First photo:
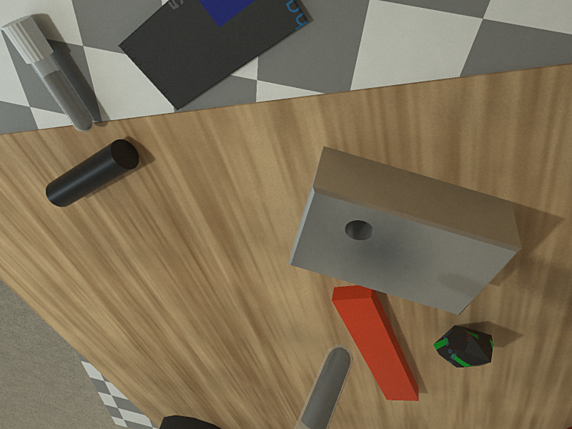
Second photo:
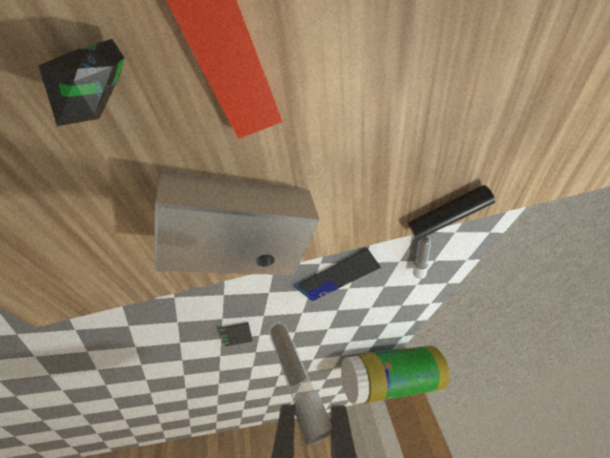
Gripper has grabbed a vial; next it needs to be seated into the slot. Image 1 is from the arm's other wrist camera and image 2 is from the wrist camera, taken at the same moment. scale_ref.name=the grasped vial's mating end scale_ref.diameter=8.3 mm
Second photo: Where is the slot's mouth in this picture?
(265, 260)
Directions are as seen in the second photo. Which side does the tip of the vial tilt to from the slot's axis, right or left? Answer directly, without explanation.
left
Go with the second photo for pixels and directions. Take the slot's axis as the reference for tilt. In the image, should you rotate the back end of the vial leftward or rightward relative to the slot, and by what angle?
Leftward, 13°
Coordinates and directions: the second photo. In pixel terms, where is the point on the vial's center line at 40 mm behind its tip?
(314, 422)
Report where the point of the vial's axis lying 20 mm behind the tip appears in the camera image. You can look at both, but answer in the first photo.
(319, 407)
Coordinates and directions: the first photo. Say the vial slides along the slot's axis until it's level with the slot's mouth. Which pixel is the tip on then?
(357, 246)
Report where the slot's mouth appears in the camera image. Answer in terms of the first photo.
(359, 230)
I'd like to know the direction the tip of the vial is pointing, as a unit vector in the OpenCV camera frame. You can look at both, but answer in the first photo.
[0.42, -0.64, 0.65]
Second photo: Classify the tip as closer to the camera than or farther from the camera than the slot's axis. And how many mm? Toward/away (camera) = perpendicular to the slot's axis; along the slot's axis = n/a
closer, 8.5 mm
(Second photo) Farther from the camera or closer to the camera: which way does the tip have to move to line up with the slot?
farther
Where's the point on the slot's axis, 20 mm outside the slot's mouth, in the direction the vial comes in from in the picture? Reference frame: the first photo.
(353, 273)
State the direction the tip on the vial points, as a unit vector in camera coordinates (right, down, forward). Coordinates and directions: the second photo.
[-0.42, -0.65, 0.63]
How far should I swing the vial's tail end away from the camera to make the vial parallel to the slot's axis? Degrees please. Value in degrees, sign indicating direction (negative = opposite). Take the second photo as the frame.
-1
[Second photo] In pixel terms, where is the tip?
(275, 324)
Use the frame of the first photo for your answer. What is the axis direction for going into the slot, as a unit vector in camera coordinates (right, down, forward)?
[0.21, -0.68, 0.70]
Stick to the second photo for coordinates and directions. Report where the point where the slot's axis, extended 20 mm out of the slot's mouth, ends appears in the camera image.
(269, 291)
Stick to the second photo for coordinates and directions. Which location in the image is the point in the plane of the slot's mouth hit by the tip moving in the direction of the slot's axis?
(264, 250)
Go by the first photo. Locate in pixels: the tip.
(343, 347)
